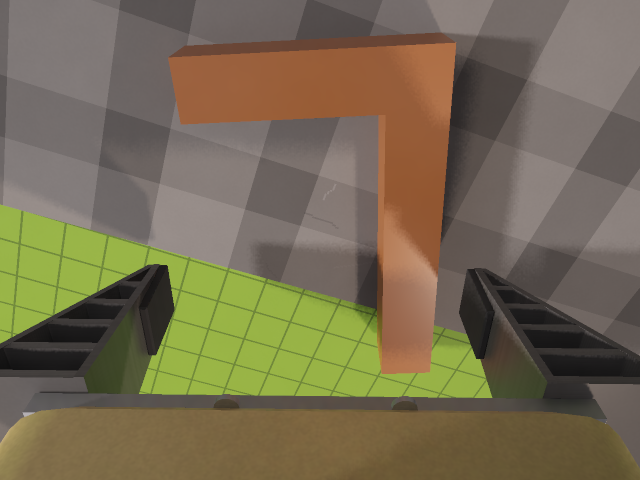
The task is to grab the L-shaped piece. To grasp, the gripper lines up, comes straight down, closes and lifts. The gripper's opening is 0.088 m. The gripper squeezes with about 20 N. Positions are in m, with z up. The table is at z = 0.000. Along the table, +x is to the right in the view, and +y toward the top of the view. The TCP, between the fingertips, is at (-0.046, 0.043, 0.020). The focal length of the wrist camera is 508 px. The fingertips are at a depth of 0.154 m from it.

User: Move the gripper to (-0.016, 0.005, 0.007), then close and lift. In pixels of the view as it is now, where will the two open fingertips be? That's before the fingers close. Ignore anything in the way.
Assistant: (277, 351) and (520, 354)

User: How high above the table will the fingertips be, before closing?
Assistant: 0.007 m

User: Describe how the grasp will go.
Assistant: It's held firmly, and lifts cleanly.
